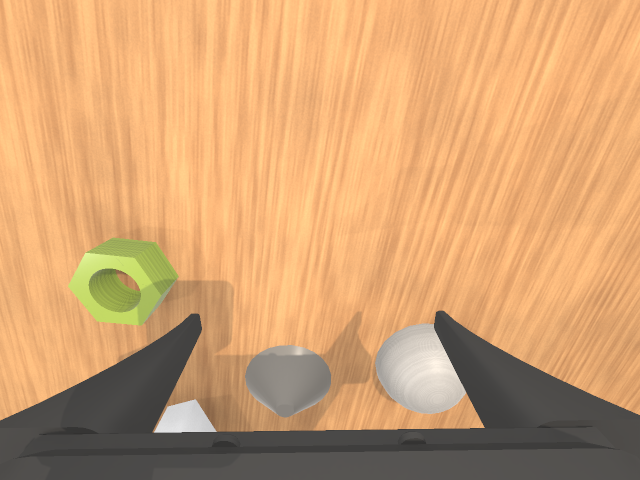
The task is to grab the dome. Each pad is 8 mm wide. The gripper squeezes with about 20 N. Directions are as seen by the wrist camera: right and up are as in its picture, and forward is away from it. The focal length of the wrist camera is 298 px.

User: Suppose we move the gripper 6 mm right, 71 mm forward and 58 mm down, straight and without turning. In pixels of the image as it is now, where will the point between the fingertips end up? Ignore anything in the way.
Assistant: [327, 383]

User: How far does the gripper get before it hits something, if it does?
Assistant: About 68 mm
